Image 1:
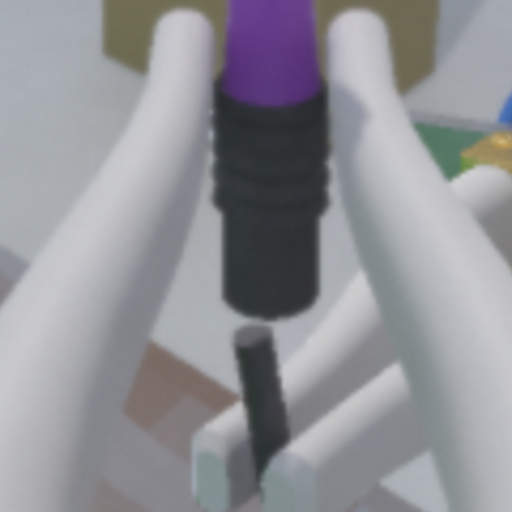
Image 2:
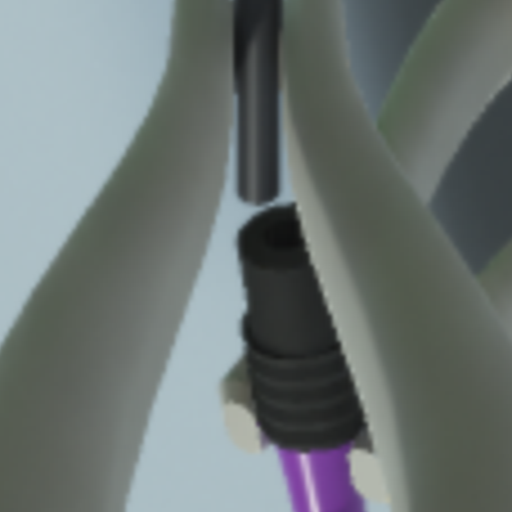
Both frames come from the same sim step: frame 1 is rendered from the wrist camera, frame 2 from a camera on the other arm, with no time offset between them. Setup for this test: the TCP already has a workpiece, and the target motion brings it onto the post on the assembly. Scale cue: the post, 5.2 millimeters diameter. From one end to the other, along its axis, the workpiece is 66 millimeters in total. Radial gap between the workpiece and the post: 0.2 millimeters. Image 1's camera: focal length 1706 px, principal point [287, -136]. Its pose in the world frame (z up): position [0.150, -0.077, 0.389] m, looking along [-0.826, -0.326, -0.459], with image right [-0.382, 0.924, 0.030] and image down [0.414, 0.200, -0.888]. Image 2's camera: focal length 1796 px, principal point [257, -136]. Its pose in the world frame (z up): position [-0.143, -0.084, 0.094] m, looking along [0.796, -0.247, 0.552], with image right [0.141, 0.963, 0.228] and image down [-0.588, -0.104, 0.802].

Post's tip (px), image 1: [252, 334]
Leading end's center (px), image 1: [270, 294]
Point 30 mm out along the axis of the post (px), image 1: [215, 121]
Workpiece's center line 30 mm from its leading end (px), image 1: [271, 74]
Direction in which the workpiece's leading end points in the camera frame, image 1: [-0.01, 0.95, 0.32]
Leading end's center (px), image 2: [286, 234]
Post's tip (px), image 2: [257, 190]
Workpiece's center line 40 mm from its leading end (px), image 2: [325, 480]
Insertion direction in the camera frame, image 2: [0.00, -0.85, -0.53]
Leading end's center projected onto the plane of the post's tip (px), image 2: [287, 194]
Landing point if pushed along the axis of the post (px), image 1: [277, 337]
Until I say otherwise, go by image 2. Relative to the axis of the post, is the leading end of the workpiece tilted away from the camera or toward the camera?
Away
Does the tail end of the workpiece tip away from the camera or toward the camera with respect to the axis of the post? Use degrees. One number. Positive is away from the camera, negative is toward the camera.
-4
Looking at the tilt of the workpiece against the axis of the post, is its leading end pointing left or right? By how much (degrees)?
Left, 8 degrees
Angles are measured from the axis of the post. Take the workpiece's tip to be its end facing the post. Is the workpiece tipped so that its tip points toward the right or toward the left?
Its tip points toward the left.
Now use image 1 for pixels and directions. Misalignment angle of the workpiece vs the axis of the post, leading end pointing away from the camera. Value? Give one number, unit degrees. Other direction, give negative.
1
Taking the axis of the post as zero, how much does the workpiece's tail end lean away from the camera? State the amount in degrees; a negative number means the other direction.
-1
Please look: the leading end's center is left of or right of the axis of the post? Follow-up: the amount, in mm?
Right, 3.0 mm
